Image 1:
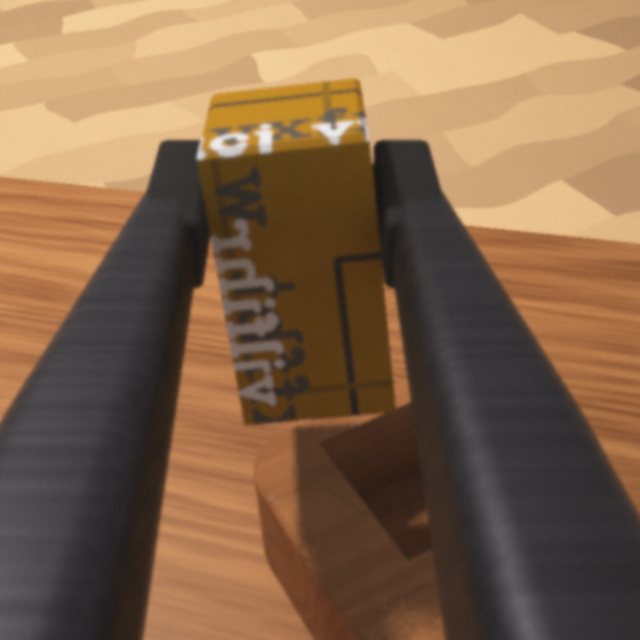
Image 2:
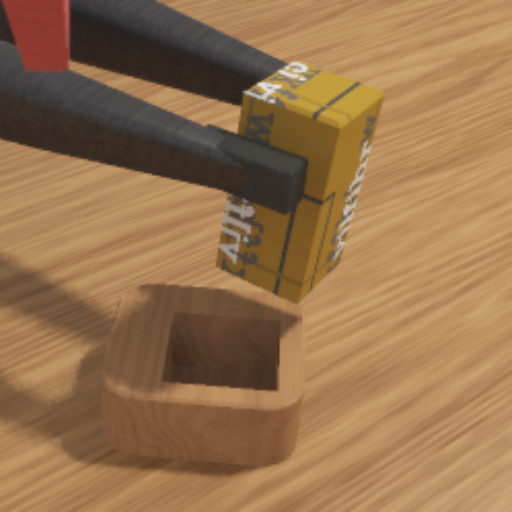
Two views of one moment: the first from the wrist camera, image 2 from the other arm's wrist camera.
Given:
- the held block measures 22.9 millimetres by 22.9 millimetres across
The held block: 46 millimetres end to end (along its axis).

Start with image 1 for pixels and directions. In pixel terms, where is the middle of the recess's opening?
(433, 463)
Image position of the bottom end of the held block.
(319, 376)
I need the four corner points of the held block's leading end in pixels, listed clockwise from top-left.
(256, 344), (380, 332), (390, 412), (251, 425)
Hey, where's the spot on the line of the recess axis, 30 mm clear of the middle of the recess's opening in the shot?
(431, 318)
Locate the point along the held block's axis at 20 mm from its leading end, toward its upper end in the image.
(304, 269)
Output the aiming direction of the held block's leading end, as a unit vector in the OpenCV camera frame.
[0.12, 0.90, 0.42]
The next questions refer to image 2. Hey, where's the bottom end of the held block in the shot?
(278, 267)
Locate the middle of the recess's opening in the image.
(223, 349)
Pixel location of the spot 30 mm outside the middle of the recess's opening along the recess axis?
(230, 247)
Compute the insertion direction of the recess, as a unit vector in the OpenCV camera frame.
[-0.01, 0.75, 0.66]
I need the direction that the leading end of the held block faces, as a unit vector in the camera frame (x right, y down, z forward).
[-0.10, 0.74, 0.66]
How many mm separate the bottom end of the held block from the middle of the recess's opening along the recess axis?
16.4 mm
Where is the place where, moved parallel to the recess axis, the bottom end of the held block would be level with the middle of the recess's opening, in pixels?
(272, 320)
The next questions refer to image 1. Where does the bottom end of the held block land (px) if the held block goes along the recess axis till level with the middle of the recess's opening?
(325, 450)
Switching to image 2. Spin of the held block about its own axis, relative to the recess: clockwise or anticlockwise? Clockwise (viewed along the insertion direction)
clockwise
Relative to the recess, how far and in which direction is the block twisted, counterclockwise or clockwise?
It's twisted 27° clockwise.
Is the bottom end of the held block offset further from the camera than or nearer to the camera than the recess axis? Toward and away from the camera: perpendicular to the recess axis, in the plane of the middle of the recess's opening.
further
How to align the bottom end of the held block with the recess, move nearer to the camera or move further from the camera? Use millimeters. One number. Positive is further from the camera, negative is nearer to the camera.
-13.8
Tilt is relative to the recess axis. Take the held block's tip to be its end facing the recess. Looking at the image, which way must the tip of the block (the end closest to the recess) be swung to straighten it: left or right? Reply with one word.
right
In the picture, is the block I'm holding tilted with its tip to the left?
Yes
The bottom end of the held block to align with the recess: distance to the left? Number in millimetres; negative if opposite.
11.7
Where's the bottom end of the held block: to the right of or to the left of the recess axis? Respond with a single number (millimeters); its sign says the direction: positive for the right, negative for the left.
11.7
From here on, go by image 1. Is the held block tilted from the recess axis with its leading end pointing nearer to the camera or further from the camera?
nearer
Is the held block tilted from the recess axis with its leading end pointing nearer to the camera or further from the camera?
nearer
